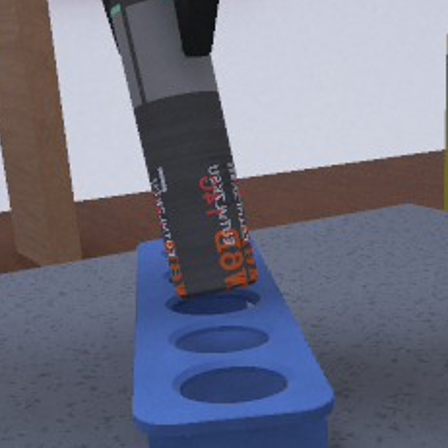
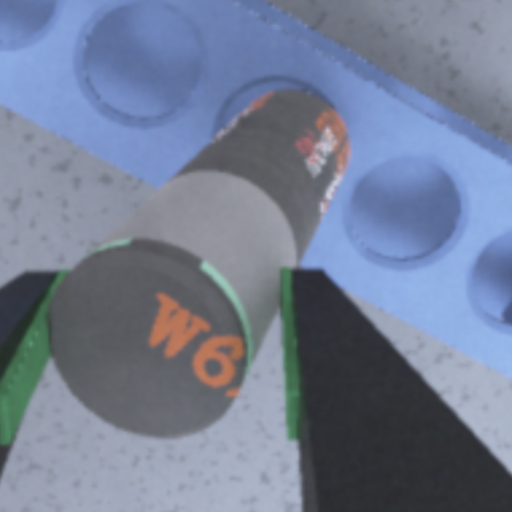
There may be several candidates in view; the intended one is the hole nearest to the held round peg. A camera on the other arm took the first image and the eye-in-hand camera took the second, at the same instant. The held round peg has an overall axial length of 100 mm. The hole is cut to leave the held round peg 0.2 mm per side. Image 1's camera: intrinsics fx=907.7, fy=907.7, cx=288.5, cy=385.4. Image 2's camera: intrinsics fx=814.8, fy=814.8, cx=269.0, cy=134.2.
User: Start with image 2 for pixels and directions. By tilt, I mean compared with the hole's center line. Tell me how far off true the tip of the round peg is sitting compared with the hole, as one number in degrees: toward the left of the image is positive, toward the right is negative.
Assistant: -14°

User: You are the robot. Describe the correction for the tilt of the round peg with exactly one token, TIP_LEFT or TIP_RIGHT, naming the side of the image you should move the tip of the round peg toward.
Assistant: TIP_LEFT

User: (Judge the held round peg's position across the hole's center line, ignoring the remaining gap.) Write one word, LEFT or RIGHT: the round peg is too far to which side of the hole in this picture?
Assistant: RIGHT

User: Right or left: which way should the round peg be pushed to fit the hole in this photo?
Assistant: It should be pushed to the left.

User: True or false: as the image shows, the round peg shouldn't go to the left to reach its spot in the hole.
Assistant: False
